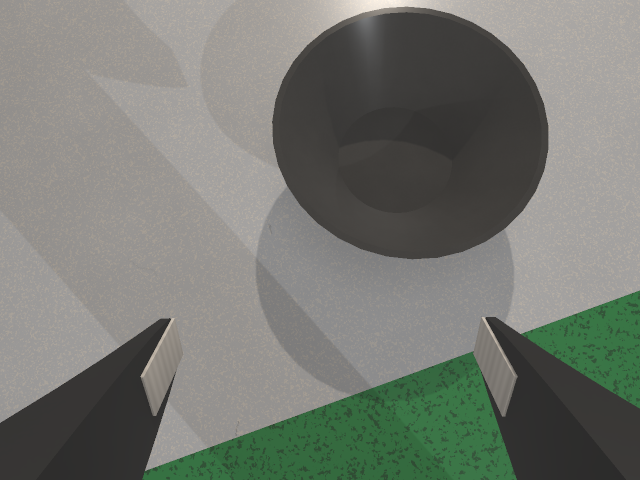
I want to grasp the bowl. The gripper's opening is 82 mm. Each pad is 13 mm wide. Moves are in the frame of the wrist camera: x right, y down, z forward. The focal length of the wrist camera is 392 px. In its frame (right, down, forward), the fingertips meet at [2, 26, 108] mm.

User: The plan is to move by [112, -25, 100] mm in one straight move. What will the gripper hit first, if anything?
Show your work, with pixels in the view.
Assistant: Path of the gripper's tip: [327, 335] to [535, 242]
Height above the table: 115 mm to 20 mm
After 112 mm, a finger hits the bowl at [413, 256].
Answer: The bowl

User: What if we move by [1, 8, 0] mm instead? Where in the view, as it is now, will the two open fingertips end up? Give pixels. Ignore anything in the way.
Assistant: [181, 366] and [479, 366]

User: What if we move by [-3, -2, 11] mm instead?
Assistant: [180, 321] and [451, 320]
